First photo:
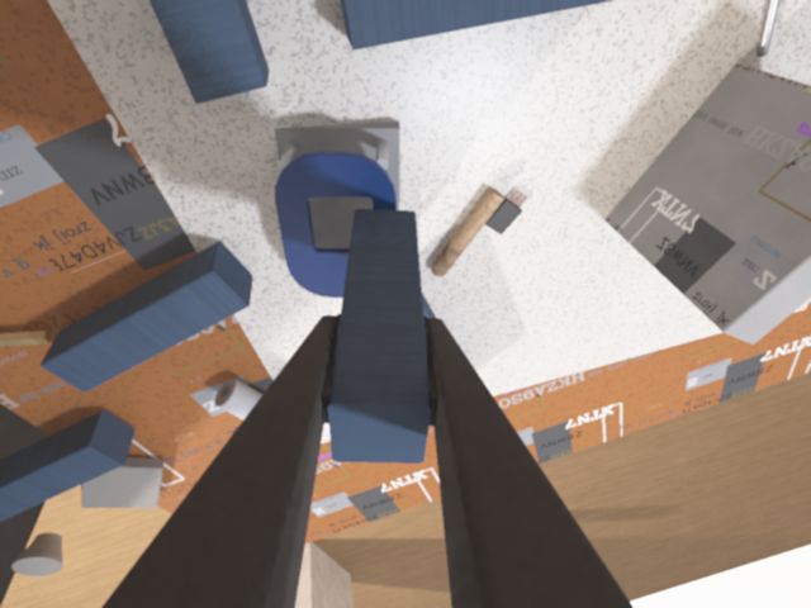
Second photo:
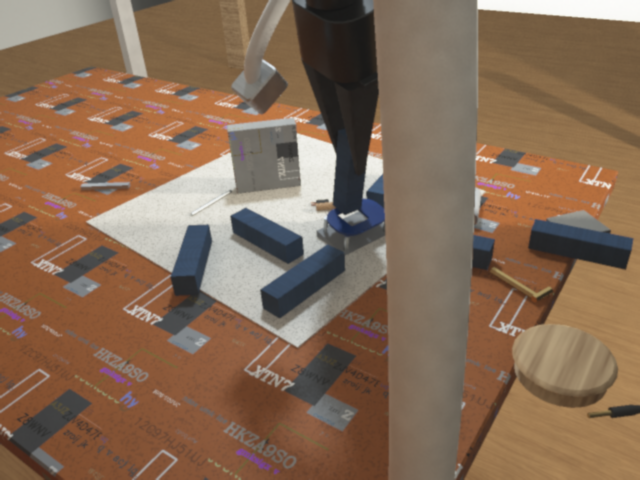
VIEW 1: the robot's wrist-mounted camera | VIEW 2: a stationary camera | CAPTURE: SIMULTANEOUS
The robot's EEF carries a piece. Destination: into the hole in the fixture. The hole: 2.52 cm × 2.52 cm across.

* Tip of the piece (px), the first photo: (384, 236)
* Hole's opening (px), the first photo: (342, 226)
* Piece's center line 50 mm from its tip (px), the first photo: (382, 316)
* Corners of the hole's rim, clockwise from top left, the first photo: (307, 198), (372, 198), (374, 252), (314, 252)
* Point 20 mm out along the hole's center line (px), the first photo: (337, 253)
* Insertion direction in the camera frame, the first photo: [0.00, -0.62, 0.79]
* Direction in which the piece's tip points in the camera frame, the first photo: [0.00, -0.62, 0.79]
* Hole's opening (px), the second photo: (353, 215)
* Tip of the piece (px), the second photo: (346, 206)
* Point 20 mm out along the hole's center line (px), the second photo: (354, 201)
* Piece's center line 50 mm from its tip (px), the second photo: (350, 169)
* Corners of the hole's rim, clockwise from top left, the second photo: (337, 213), (354, 206), (369, 217), (351, 225)
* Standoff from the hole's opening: 0.1 mm
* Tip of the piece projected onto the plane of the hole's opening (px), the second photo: (346, 206)
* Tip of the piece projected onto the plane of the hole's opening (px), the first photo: (384, 236)
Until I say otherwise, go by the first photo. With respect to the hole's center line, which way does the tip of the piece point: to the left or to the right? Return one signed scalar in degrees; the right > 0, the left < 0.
0
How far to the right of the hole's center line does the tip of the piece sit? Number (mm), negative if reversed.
17.7
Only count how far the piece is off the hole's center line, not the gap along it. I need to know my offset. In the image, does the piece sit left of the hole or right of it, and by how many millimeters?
Right of it, 17.7 mm
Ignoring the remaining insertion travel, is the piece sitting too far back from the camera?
Yes.
